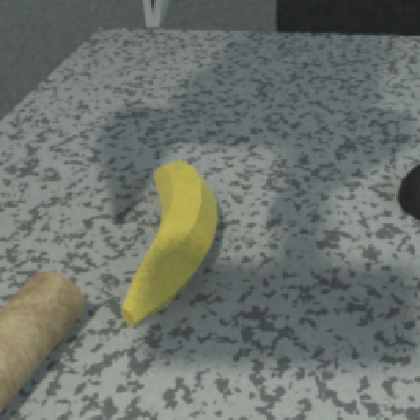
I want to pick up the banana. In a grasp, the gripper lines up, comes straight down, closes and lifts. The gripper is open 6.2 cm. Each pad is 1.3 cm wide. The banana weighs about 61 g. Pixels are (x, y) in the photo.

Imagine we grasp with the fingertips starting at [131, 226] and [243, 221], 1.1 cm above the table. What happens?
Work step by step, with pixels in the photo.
Way in: clear.
The fingers overlap it by 1.6 cm from their tips.
Width at the pads: 3.1 cm
Once gripped, the pads press on it head-on.
Weight: about 61 g
Center of mass: [179, 222], 0.6 cm horizontally from the middle of where it's gripped
The pads can hold that.
Answer: It's held firmly, and lifts cleanly.
